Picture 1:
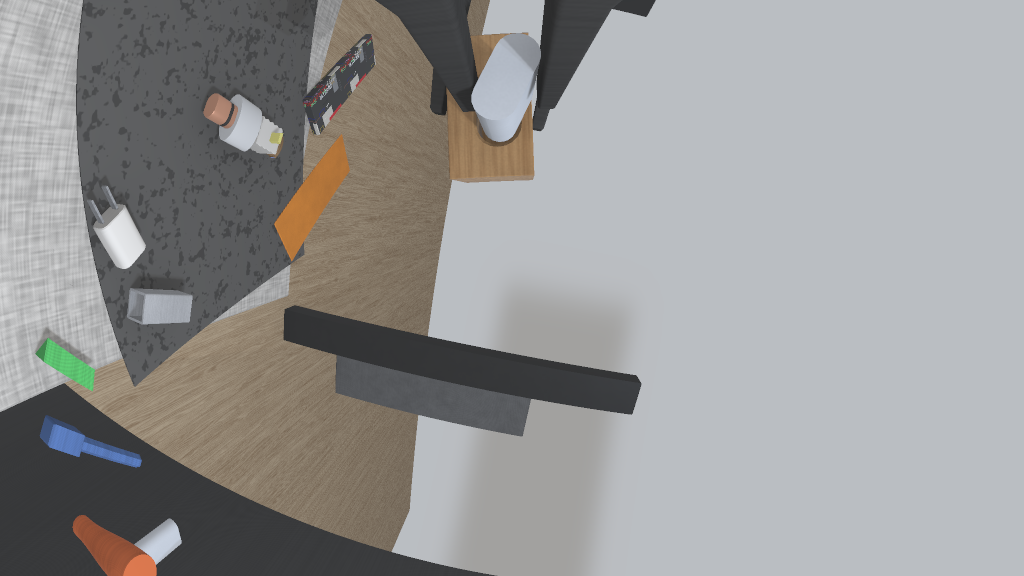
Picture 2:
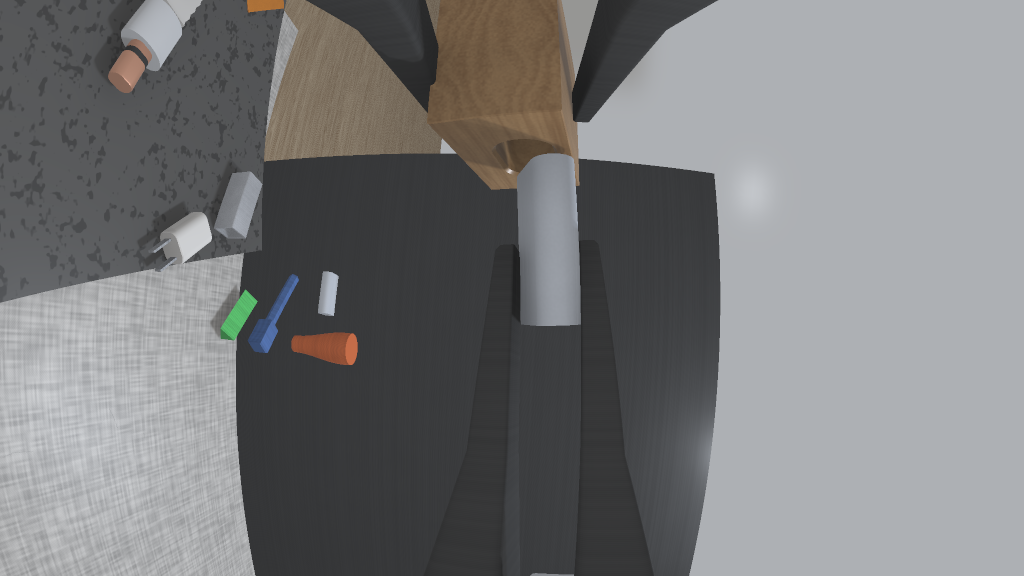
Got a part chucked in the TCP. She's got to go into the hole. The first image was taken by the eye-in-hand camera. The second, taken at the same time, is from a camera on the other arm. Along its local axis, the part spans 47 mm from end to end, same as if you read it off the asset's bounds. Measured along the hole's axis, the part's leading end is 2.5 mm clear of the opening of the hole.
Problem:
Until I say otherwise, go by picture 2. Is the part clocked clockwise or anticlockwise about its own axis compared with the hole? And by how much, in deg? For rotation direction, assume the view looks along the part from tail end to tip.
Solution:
27.0° clockwise

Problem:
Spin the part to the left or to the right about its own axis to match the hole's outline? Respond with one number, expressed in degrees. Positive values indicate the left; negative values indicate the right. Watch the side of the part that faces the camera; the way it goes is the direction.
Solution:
27.0

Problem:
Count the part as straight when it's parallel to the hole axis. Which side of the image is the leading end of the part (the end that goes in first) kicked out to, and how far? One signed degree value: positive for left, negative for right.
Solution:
2.2°

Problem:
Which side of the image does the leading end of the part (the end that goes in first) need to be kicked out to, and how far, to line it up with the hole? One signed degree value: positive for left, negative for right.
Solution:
-2.2°

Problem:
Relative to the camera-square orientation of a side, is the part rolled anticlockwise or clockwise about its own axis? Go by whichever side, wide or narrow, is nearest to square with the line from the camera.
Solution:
clockwise

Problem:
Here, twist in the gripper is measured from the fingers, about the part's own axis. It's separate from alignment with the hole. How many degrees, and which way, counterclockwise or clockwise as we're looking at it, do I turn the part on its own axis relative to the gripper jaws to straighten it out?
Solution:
27.0 degrees counterclockwise

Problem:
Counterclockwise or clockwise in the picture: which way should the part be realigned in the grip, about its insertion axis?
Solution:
counterclockwise

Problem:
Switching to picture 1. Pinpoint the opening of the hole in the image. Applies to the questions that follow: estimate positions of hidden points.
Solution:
(497, 105)

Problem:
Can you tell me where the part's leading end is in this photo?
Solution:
(507, 109)

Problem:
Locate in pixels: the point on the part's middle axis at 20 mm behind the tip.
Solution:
(507, 97)

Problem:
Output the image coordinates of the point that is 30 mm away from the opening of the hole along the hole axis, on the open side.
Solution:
(490, 86)

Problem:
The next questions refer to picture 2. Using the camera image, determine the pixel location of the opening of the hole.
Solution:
(528, 160)

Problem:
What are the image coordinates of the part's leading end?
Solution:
(544, 169)

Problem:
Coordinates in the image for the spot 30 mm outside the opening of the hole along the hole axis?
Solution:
(528, 257)

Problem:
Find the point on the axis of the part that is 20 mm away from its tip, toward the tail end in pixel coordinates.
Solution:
(546, 232)

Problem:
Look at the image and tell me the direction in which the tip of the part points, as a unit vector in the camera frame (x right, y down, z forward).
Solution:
[-0.02, -1.00, 0.06]

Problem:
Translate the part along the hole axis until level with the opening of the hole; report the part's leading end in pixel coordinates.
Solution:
(543, 162)

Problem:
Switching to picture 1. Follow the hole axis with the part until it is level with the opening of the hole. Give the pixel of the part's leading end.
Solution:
(508, 110)

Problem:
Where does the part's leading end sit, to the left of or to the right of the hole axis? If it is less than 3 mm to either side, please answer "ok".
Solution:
right
